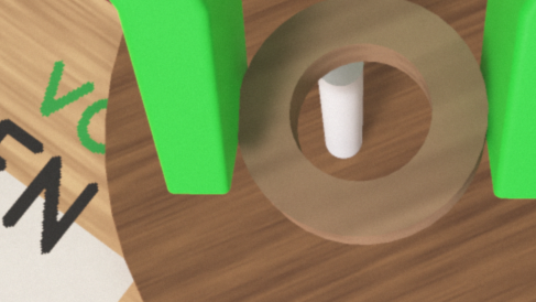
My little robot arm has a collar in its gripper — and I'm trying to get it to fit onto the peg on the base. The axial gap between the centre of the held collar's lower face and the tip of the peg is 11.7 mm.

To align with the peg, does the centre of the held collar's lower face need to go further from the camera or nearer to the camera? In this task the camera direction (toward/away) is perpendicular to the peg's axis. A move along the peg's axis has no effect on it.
further

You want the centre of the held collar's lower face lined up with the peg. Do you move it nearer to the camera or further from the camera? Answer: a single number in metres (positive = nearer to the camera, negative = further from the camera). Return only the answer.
-0.0126

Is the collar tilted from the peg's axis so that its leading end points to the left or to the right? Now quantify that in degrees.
6° right

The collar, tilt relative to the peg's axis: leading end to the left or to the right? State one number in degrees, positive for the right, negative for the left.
6

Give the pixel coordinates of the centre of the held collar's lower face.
(365, 125)

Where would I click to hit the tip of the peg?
(340, 64)

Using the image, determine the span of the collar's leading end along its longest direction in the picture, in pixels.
240

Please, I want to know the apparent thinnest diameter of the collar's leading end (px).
228

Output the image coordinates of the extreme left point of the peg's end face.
(316, 64)

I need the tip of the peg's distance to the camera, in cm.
13.2 cm

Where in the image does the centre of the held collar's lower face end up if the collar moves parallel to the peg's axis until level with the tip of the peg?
(364, 150)

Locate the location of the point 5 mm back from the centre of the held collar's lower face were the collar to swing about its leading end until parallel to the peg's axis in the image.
(365, 113)

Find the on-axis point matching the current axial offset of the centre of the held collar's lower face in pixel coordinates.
(338, 31)
